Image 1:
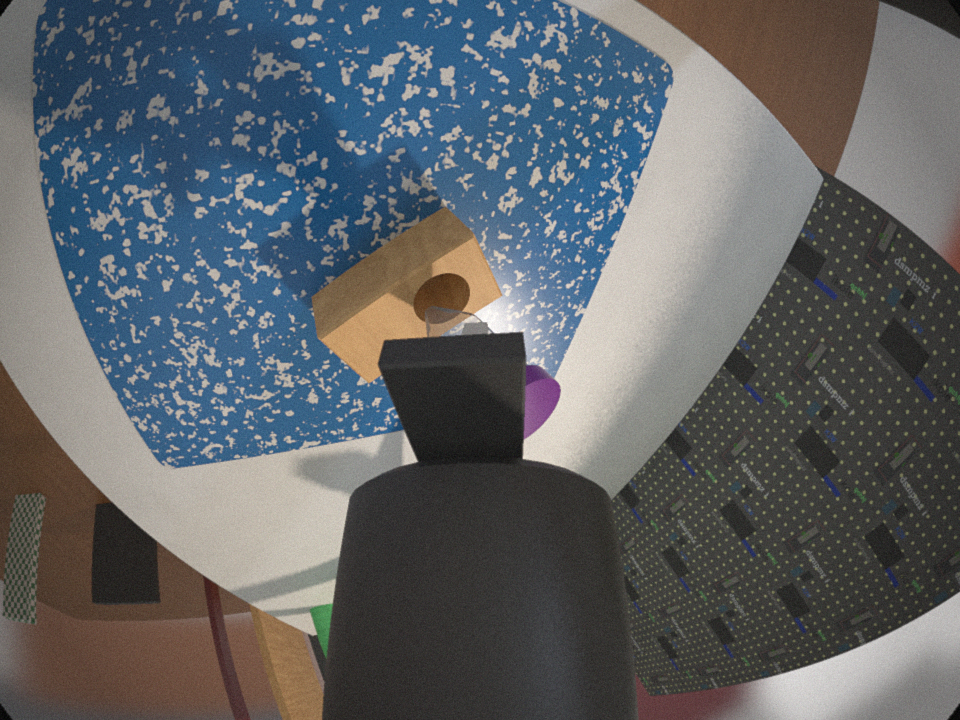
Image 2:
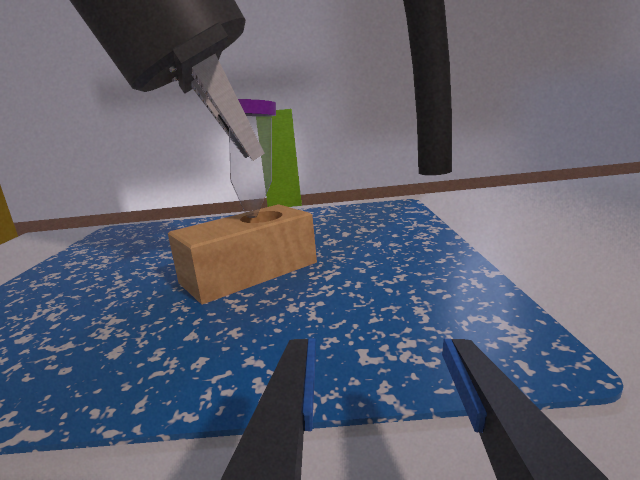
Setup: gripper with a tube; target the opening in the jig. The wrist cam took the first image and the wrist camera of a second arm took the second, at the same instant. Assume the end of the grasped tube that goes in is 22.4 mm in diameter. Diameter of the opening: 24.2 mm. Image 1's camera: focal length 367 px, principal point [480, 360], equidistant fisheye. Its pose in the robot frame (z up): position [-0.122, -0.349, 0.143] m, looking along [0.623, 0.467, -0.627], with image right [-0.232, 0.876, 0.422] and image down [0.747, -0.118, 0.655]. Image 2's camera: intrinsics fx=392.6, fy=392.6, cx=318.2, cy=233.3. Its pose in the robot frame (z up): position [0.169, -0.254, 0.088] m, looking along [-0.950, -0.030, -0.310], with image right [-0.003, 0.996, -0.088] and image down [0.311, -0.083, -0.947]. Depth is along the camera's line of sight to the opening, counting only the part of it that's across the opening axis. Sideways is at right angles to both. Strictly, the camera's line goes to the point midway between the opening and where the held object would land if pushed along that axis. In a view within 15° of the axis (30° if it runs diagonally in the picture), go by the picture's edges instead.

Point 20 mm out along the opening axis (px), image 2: [256, 182]
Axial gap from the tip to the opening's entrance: 1.6 mm
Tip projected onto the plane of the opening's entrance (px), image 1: [429, 309]
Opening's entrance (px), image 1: [442, 299]
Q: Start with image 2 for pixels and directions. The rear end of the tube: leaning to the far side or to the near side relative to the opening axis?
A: Far side
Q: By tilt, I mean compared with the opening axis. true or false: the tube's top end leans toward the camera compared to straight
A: false
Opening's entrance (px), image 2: [261, 216]
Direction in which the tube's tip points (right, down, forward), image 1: [-0.54, -0.57, 0.62]
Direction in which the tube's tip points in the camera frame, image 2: [-0.02, 0.97, 0.23]
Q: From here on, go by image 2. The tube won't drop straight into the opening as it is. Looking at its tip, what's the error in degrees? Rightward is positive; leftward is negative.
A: -7°
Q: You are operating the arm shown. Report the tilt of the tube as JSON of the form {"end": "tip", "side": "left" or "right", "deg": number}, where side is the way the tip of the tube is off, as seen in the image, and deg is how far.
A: {"end": "tip", "side": "left", "deg": 7}
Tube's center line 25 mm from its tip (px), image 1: [462, 346]
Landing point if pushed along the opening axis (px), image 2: [252, 219]
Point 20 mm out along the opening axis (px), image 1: [461, 329]
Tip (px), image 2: [251, 216]
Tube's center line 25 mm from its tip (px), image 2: [251, 171]
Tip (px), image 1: [431, 312]
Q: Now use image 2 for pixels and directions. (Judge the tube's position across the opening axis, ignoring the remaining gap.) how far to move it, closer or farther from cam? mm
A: farther, 3.7 mm
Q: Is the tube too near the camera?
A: Yes
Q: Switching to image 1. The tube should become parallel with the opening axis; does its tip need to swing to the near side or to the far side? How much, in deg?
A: 0°
